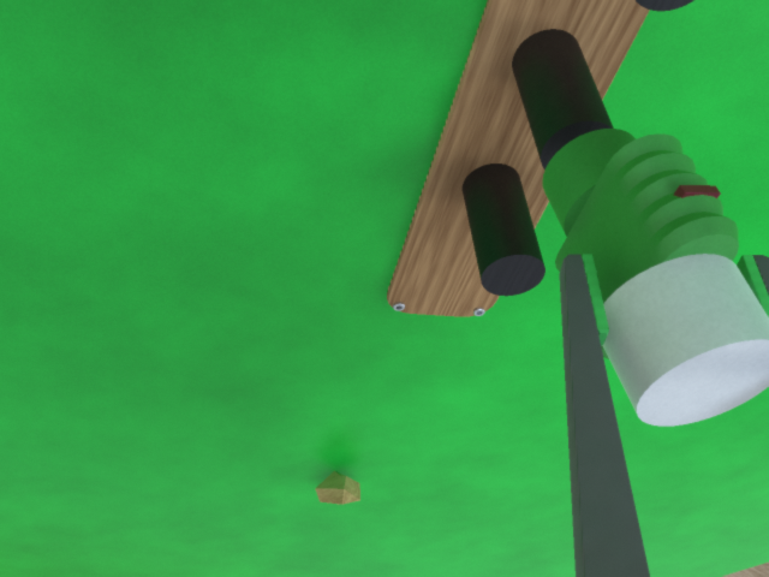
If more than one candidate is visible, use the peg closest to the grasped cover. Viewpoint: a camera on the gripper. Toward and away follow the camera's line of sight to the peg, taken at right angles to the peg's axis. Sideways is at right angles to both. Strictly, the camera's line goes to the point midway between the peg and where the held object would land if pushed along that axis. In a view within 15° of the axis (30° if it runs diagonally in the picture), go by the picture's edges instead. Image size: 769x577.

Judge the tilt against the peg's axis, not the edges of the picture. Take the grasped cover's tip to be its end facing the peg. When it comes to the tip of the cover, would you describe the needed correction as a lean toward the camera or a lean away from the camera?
Away

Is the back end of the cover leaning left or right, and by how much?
Right, 7°

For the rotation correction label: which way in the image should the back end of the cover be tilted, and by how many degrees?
Left, 7°

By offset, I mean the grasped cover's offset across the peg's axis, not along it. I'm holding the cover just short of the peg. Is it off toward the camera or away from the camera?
It's off toward the camera.

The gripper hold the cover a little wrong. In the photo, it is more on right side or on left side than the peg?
Right side

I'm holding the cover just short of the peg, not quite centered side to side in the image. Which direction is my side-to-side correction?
Leftward.

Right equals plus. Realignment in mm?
-1.1 mm
